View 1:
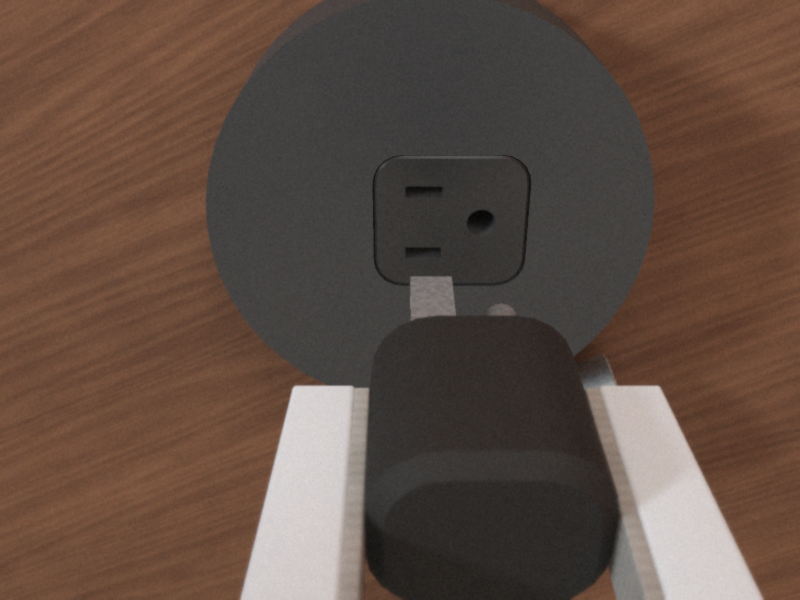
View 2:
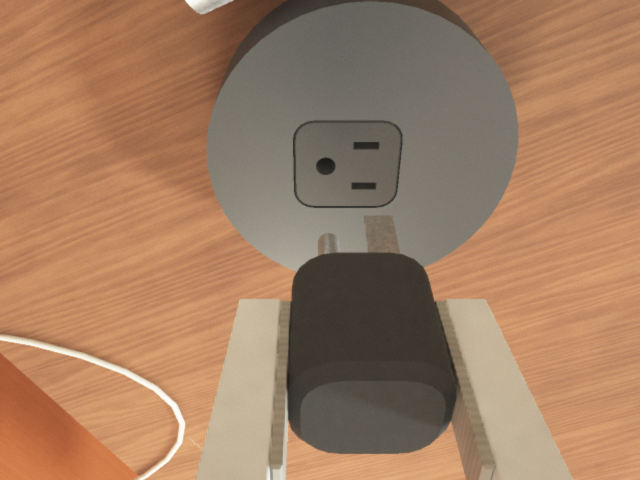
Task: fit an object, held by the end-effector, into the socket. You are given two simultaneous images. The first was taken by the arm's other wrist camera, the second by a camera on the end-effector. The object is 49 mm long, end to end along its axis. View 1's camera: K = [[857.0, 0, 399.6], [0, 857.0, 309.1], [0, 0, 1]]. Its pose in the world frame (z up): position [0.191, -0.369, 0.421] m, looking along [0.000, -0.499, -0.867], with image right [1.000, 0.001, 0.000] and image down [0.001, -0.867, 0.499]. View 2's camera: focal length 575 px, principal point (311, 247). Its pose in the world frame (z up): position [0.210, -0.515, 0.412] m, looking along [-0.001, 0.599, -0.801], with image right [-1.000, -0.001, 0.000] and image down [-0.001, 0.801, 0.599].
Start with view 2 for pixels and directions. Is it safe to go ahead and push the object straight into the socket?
Yes. It's lined up and straight, so guide it straight in.
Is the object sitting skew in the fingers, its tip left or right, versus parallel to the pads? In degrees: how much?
0°
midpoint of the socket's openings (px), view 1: (450, 223)
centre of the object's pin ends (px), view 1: (462, 315)
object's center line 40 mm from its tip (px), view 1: (484, 488)
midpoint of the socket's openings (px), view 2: (346, 166)
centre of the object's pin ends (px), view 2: (353, 240)
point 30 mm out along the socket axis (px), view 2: (352, 227)
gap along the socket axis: 35 mm
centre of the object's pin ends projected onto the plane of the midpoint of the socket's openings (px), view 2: (346, 166)
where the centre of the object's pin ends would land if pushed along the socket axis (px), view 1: (451, 223)
